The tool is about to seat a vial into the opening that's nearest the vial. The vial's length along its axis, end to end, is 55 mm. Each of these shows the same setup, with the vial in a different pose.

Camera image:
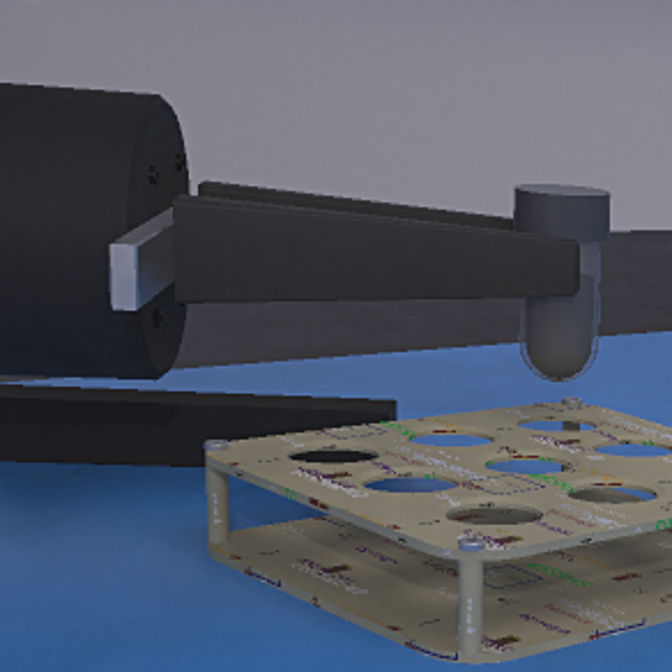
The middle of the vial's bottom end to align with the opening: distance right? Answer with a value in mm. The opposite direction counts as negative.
0.0
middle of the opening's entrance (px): [557, 421]
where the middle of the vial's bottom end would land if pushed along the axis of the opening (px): [557, 421]

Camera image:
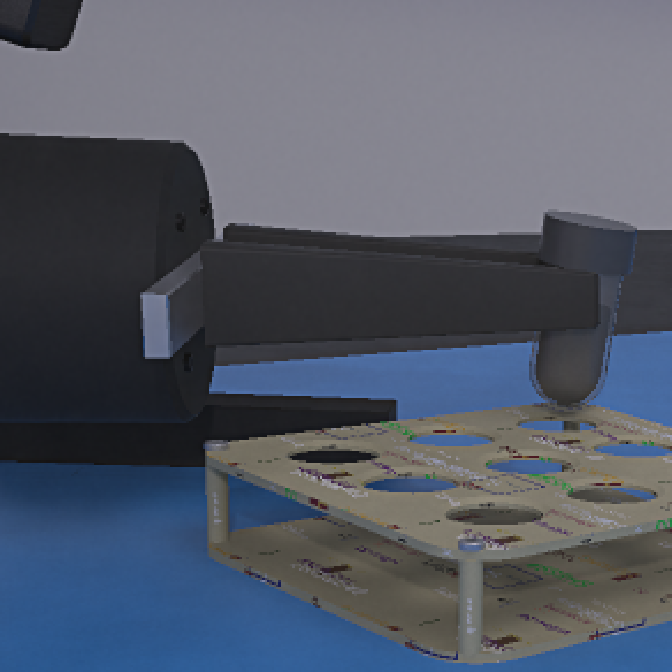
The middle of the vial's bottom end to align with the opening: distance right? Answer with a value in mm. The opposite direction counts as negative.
-1.4
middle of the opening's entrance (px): [557, 421]
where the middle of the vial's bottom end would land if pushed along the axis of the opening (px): [562, 417]

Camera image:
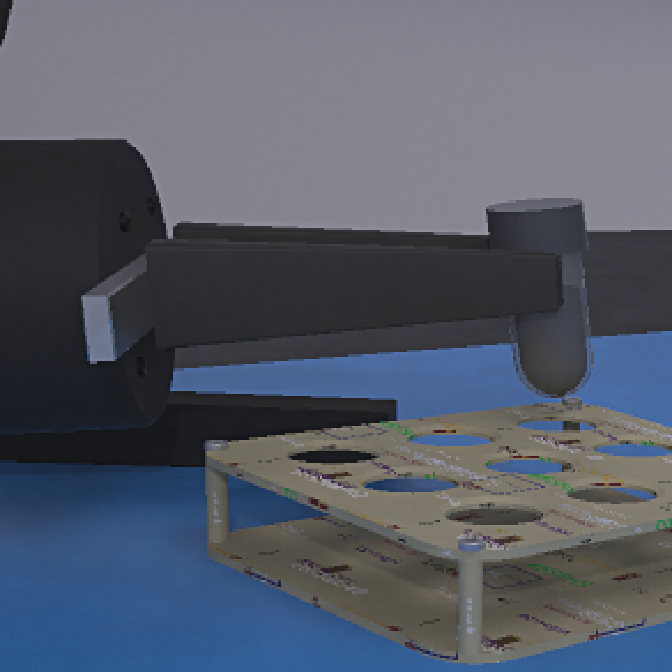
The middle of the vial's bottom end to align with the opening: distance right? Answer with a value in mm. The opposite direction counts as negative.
-0.3
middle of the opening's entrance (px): [557, 421]
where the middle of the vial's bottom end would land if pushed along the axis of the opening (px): [558, 425]
